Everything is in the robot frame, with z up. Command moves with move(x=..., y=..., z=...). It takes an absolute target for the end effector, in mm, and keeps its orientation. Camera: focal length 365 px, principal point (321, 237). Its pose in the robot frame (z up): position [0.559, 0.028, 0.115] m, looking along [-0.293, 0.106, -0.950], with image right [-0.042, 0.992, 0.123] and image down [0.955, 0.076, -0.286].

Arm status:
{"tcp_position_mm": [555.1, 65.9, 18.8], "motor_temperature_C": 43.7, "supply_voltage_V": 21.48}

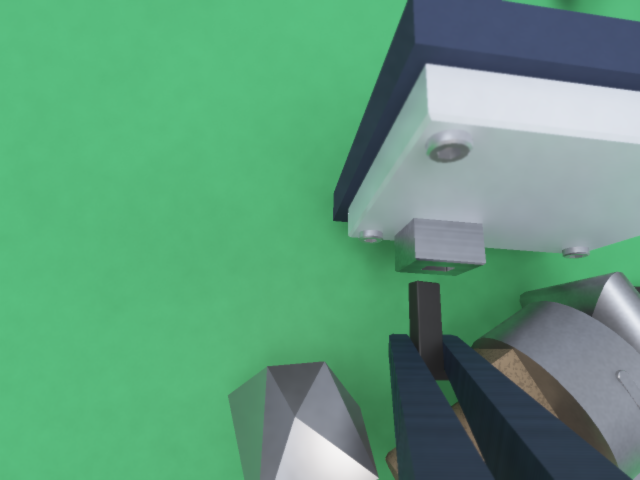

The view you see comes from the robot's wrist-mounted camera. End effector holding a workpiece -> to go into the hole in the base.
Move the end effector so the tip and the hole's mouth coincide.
move(x=551.7, y=68.6, z=21.7)
